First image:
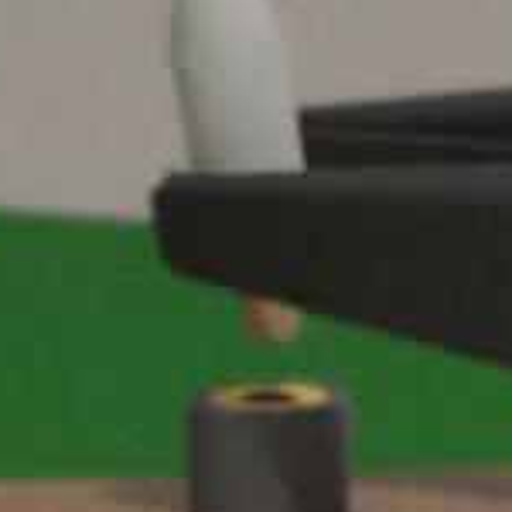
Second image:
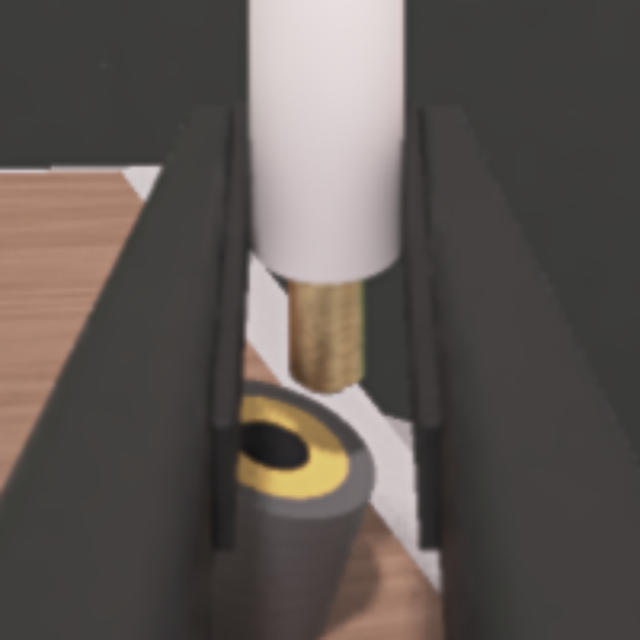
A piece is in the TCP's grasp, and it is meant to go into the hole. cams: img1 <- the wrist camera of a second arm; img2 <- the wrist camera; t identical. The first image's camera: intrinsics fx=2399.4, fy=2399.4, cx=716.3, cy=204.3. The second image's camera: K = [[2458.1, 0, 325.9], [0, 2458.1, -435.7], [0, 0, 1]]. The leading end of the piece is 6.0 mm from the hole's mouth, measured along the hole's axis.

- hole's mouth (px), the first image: (267, 397)
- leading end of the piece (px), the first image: (274, 333)
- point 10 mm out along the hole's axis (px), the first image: (266, 297)
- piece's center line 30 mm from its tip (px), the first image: (226, 48)
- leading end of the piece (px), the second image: (326, 379)
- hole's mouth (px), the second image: (272, 445)
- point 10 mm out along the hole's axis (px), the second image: (311, 327)
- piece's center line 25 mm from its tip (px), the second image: (326, 62)
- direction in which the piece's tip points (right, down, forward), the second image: [0.00, 0.97, 0.26]
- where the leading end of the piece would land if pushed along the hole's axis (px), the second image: (303, 449)
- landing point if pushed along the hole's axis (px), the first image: (275, 392)
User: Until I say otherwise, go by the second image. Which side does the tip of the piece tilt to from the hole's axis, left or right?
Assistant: right
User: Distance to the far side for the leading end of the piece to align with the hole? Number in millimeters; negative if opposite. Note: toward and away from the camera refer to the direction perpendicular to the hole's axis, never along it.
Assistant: -1.0
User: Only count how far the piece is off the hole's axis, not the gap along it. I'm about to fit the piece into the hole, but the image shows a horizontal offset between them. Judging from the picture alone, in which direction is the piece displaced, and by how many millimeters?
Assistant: Right, 2.2 mm.
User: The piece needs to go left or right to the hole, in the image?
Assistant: Left
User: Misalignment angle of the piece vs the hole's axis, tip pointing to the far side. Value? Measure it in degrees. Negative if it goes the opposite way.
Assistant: 3.6
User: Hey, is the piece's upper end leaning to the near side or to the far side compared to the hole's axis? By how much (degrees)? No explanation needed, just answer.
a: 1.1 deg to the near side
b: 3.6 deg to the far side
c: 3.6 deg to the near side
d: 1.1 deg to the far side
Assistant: c
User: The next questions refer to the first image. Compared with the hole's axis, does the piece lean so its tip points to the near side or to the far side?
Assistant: far side
